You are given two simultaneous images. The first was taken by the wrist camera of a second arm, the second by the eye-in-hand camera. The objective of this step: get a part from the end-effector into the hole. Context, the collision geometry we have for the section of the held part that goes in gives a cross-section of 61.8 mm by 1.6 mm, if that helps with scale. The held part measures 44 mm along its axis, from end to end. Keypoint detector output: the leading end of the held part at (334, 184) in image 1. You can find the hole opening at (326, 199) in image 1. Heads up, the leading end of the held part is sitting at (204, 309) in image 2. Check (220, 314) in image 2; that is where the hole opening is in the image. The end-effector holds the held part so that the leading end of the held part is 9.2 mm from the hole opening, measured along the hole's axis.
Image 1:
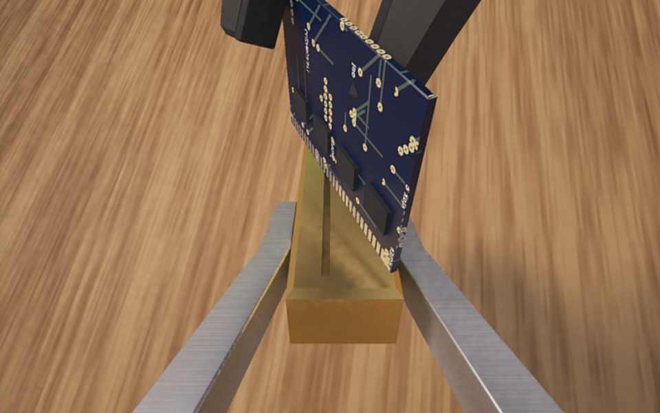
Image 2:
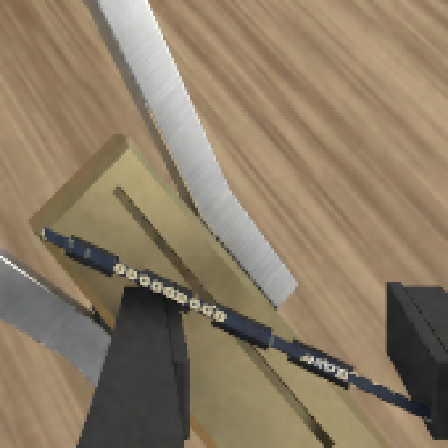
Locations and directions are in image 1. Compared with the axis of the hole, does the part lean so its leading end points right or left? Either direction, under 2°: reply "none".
none
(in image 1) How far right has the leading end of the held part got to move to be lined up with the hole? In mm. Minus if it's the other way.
-2
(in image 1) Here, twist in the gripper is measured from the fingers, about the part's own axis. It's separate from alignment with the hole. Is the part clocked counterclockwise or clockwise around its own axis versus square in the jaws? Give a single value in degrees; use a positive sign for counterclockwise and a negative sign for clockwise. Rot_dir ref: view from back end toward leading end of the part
-22.5
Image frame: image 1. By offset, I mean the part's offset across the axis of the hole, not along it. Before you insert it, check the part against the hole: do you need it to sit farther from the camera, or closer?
Farther
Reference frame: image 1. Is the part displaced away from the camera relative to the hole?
No
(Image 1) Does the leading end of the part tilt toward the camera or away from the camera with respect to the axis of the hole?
Away
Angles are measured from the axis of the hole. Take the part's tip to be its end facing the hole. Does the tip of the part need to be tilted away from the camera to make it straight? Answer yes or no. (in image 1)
no
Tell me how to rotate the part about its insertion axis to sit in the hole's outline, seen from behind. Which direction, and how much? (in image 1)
Clockwise, 24.6 degrees
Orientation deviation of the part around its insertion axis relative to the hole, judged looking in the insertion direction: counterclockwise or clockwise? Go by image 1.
counterclockwise
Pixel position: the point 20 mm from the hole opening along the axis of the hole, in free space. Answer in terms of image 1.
(326, 137)
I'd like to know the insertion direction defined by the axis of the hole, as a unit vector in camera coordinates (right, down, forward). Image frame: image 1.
[0.00, 0.80, 0.60]
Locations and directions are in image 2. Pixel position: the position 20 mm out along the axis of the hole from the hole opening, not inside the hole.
(252, 340)
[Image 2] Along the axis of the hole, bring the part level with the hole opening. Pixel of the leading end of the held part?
(192, 298)
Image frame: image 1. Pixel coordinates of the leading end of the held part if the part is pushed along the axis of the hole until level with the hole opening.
(334, 211)
